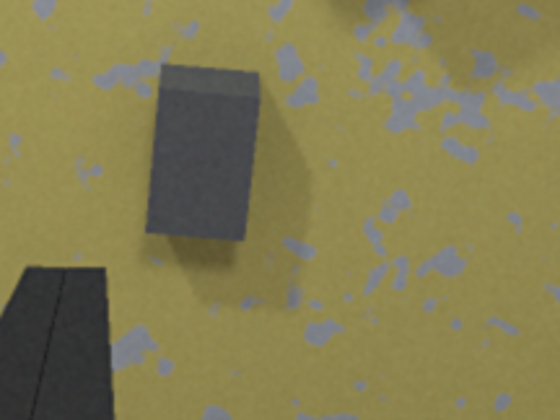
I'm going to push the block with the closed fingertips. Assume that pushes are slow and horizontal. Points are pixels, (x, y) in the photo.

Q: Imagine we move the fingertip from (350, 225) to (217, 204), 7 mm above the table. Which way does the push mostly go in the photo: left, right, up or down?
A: left

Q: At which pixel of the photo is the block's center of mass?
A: (202, 151)

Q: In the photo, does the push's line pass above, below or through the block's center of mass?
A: Below it

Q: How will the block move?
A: It slides, and turns clockwise by about 25° (seen from above).
